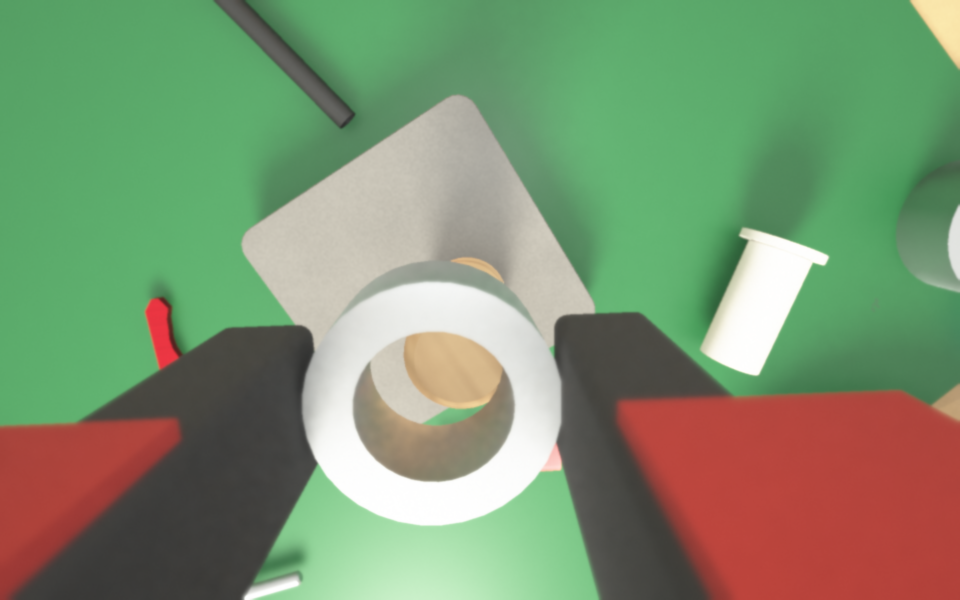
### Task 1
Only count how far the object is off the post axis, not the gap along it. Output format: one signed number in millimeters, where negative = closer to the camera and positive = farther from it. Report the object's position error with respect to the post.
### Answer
0.7
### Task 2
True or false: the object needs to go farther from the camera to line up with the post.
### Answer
False
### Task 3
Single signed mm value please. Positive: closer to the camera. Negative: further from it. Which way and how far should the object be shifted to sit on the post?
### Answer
0.7
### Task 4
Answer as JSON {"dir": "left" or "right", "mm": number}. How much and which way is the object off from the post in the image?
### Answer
{"dir": "left", "mm": 3.7}
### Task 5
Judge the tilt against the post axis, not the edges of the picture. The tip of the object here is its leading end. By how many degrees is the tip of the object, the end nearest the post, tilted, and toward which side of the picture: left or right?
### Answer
3° to the left
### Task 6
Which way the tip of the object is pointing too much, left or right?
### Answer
It points too much to the left.
